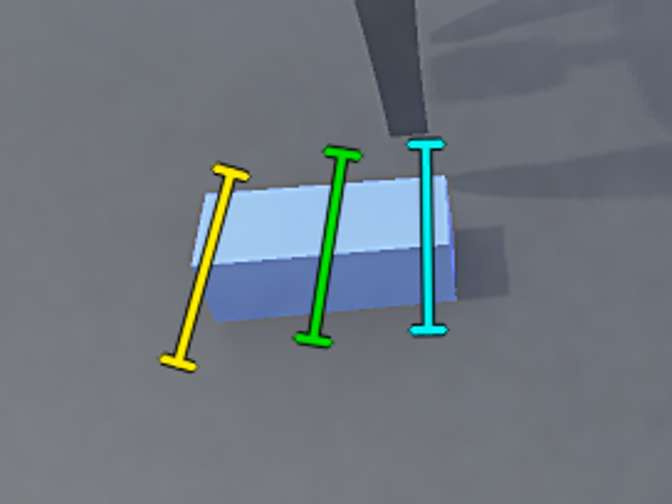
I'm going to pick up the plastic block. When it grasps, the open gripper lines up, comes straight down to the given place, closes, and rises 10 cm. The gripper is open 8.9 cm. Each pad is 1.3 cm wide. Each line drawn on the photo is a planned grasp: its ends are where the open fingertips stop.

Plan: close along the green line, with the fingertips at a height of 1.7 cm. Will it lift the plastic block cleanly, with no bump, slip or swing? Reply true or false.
true
